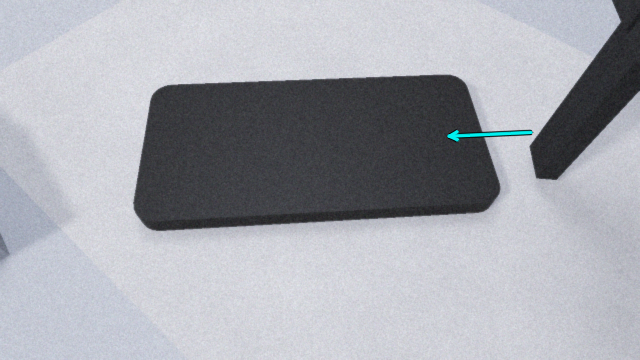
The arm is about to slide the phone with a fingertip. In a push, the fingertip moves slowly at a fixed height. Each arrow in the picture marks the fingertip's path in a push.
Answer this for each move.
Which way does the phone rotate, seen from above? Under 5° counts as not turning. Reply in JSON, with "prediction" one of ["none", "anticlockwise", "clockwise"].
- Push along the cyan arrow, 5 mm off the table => {"prediction": "none"}
